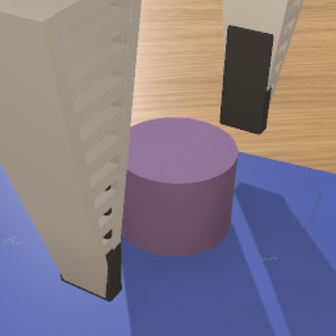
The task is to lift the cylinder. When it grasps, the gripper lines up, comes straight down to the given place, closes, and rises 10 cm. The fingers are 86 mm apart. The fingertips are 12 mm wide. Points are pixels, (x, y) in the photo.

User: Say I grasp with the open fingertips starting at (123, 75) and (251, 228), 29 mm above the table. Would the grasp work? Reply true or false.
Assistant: false
